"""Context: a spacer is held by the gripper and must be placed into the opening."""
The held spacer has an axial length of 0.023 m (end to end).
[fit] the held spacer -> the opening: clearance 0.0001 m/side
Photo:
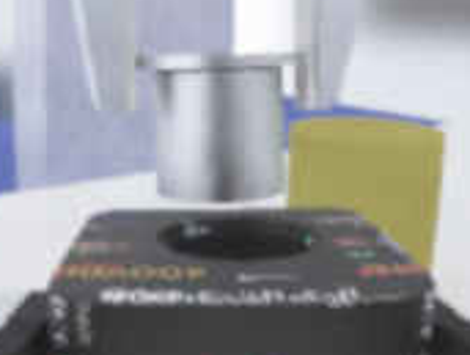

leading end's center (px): [221, 189]
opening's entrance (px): [240, 236]
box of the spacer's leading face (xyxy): [157, 177, 285, 203]
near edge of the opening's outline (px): [241, 256]
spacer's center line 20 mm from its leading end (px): [217, 69]
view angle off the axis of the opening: 75°
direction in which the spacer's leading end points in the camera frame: [0.04, 1.00, 0.09]
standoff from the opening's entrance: 5 mm
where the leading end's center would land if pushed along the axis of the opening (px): [220, 219]
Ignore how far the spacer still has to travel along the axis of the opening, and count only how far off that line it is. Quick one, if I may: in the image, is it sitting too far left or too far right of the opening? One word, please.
left
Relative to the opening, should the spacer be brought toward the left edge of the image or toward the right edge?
It should be brought toward the right edge.
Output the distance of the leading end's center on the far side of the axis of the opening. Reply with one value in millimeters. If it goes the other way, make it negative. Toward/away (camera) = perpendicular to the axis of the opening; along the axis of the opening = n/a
11
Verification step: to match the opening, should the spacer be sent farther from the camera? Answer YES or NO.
NO
